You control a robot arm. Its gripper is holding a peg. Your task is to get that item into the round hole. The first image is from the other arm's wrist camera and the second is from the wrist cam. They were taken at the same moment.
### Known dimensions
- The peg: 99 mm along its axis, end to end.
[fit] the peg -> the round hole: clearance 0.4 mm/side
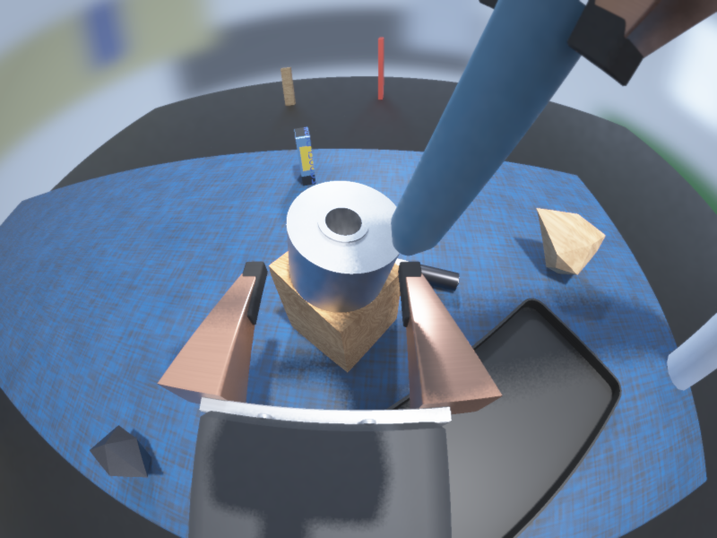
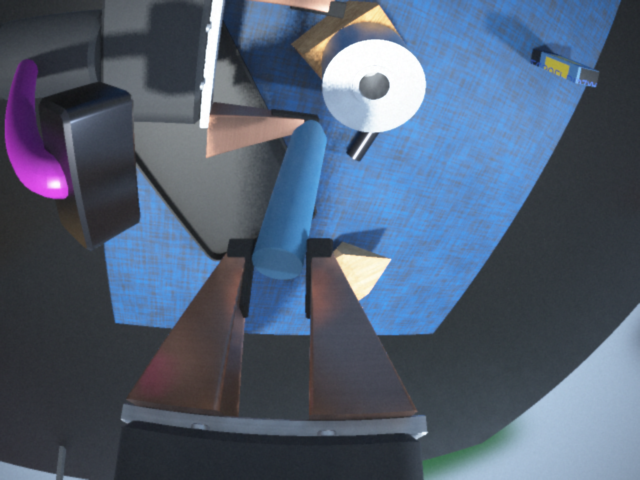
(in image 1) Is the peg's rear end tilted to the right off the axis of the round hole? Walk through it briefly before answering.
Tip at (406, 242)
50 mm back along its center line: (464, 153)
If it were straight, that would be at (456, 139)
The difference has a component of 8.9 px to the right
At about 3.54 px/mm, that's 8.9 / 3.54 = 2.5 mm
Its rear end leans asin(2.5 / 50) = 3° that way, so its tip points to the left
=> Yes

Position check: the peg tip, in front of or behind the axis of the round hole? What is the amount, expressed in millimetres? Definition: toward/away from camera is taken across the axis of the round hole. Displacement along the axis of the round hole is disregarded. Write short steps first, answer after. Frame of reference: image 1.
Image 1: tip at (406, 242), round hole at (343, 220)
Image 2: tip at (311, 128), round hole at (374, 86)
Let g be the gap along the axis, d the offset away from image 1's camera, and s the offset to the right in image 1
s ≈ 30.6 mm
In image 1 it looks -3.6 mm out along the axis: 0.66 g + 0.74 d - 0.11 s = -3.6
In image 2 it looks -42.0 mm across the axis (right is positive): 0.67 d - 0.74 s = -42.0
Solving: g = 32.0 mm, d = -28.9 mm
=> In front, 28.9 mm

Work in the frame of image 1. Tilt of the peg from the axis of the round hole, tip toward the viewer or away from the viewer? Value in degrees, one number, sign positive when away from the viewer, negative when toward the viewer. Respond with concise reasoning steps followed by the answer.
Tip at (406, 242)
50 mm back along its center line: (464, 153)
If it were straight, that would be at (456, 139)
The difference has a component of 9.5 px toward the viewer
At about 1.73 px/mm, that's 9.5 / 1.73 = 5.5 mm
Its rear end leans asin(5.5 / 50) = 6° that way, so its tip points away from the viewer
=> 6
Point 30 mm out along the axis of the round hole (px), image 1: (351, 179)
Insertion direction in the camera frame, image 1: [-0.17, 0.52, 0.83]
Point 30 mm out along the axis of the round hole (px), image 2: (381, 106)
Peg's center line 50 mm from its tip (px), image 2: (297, 181)
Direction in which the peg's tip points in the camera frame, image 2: [0.12, -0.75, 0.65]
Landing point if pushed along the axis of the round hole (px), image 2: (312, 104)
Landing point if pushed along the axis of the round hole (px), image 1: (386, 281)

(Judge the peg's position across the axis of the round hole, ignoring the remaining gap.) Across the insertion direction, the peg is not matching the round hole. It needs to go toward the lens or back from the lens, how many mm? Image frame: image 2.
Toward the lens, 8.0 mm.

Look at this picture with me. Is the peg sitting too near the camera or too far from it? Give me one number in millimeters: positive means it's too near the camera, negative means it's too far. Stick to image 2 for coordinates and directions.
-8.0 mm
